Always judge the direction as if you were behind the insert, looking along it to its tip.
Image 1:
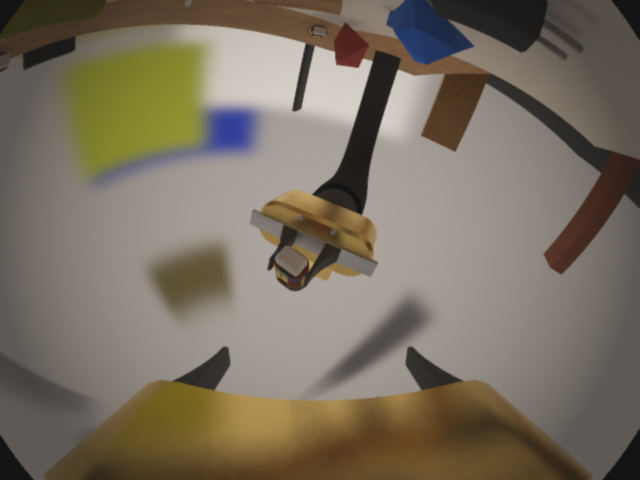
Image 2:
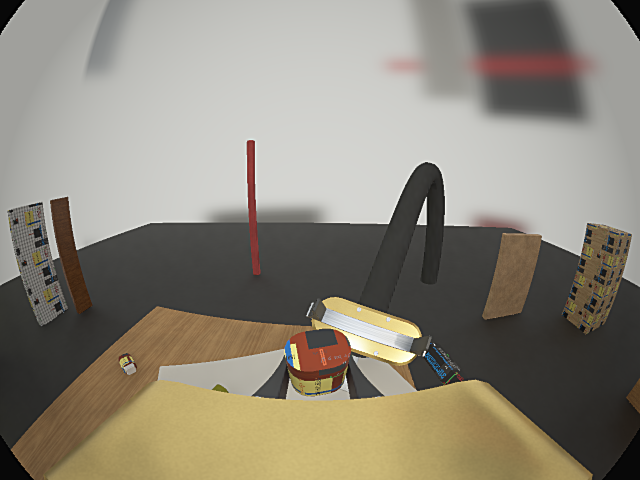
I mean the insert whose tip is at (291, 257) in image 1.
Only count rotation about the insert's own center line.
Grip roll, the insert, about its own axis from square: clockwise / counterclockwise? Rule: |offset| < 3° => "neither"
Counterclockwise
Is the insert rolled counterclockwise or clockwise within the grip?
Counterclockwise
